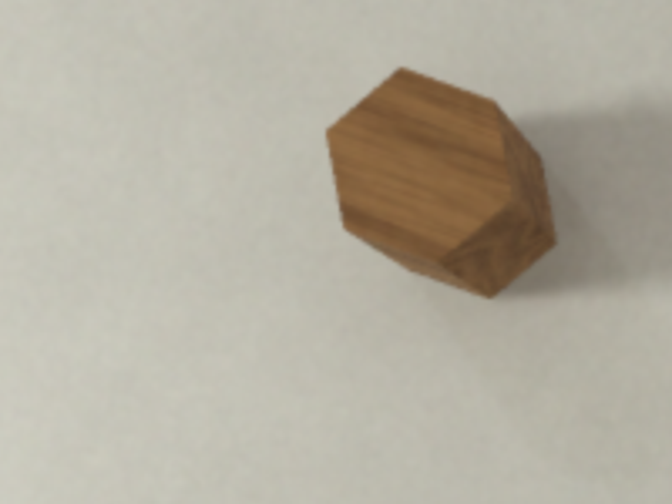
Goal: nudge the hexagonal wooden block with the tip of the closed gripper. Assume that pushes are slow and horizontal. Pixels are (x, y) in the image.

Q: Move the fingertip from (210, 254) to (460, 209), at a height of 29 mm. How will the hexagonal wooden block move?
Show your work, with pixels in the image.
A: In the image, it goes mostly right.
The center of mass is at (448, 190). Projected to the push's height, it's at (440, 183).
The push's line passes below the center of mass.
Pushing right, below the center of mass, turns it counterclockwise.
Answer: It slides, and turns counterclockwise by about 35° (seen from above).
